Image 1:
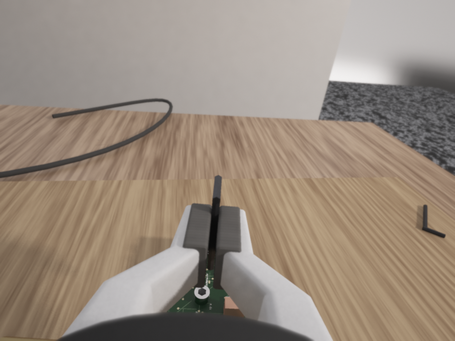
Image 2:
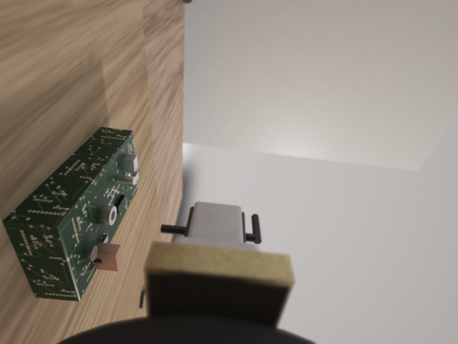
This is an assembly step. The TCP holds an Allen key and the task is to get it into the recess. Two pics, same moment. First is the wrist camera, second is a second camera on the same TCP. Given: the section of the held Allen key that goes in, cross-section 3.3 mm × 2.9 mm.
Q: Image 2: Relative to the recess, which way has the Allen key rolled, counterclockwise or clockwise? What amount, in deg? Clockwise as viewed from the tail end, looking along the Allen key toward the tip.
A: Unclear from this view: somewhere between 21° clockwise and 14° counterclockwise. A closer look or another angle would help.

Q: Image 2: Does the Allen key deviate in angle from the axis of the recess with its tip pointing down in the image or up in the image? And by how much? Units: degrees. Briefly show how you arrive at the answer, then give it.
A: Tip at [161, 228]
30 mm back along its center line: [238, 236]
If it were straight, that would be at [238, 236]
The difference has a component of 0.1 px up in the image
At about 2.64 px/mm, that's 0.1 / 2.64 = 0.0 mm
Its tail end leans asin(0.0 / 30) = 0° that way
Answer: 0°

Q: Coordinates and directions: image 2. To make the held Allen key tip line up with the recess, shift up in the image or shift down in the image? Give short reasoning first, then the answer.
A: Tip at [161, 228], recess at [113, 215]
Gap along the axis ≈ 18.5 mm
Pushed straight in, it lands at [112, 223]
Its miss has a component of 7.9 px down in the image
Scale that way ≈ 2.7 px/mm
Offset = 7.9 / 2.7 = 2.9 mm
Answer: up
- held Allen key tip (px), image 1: [210, 267]
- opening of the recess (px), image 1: [202, 291]
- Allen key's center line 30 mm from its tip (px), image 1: [215, 213]
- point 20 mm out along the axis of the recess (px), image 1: [204, 262]
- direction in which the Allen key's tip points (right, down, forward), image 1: [-0.09, 0.86, 0.51]
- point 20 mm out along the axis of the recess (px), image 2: [165, 221]
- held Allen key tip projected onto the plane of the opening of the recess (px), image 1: [208, 294]
